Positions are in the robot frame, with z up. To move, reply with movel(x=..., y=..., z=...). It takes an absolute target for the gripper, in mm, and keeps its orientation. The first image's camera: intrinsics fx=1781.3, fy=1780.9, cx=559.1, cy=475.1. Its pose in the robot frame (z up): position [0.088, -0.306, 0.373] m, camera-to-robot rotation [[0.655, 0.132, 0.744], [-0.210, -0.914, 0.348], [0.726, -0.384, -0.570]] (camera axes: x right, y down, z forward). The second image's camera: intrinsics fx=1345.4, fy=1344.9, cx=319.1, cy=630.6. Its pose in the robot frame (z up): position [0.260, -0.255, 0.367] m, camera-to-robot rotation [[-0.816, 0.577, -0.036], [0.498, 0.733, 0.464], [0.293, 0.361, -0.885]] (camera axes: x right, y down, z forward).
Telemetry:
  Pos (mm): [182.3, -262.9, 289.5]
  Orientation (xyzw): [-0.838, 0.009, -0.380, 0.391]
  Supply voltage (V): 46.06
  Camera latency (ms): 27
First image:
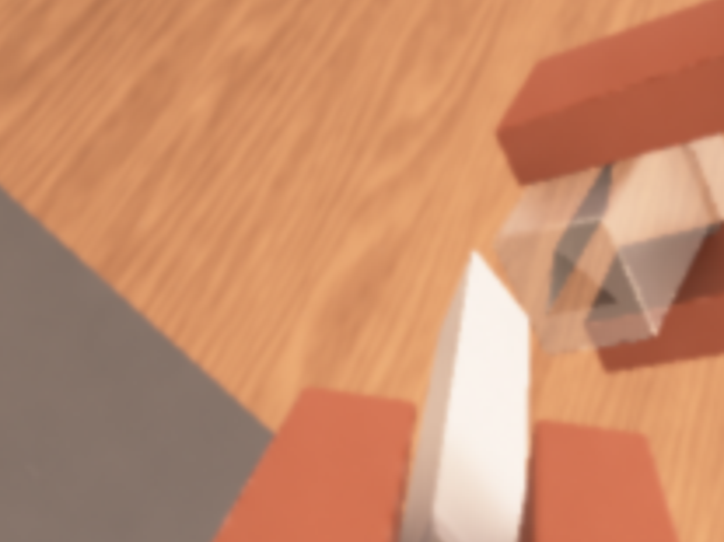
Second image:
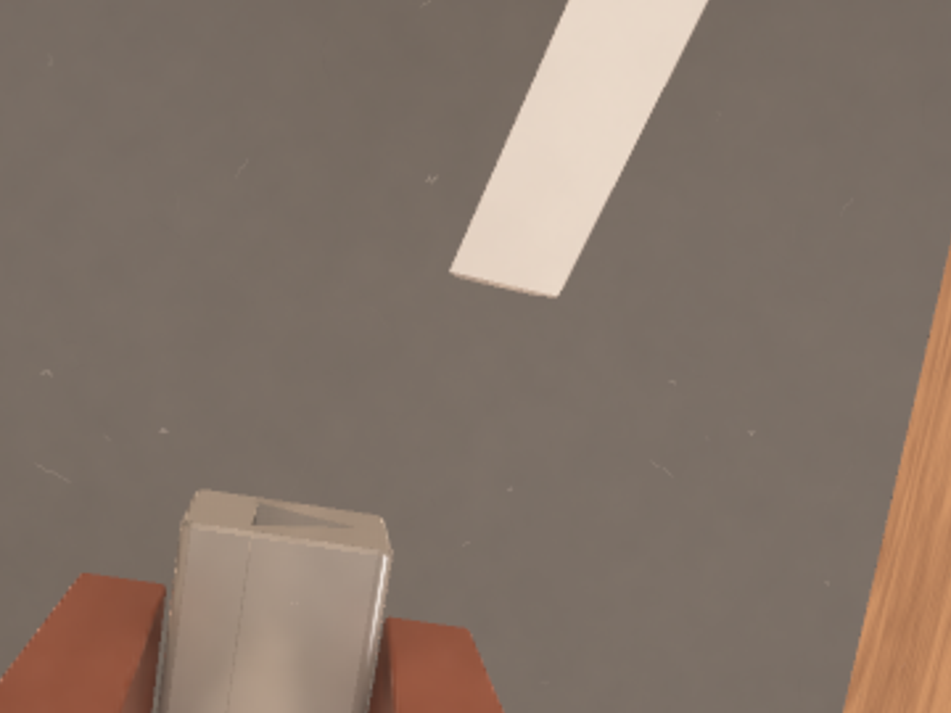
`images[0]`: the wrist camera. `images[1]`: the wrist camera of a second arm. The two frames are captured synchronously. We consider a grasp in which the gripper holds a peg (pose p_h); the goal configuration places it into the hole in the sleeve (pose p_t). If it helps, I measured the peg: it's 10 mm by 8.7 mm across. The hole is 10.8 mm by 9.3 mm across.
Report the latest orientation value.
[-0.838, 0.009, -0.380, 0.391]
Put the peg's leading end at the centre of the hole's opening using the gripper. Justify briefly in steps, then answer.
Now at [182.3, -262.9, 289.5]
Move by [25.0, 9.8, -5.3]
x: 182.3 + 25.0 = 207.3
y: -262.9 + 9.8 = -253.1
z: 289.5 - 5.3 = 284.2
=> movel(x=207.3, y=-253.1, z=284.2)
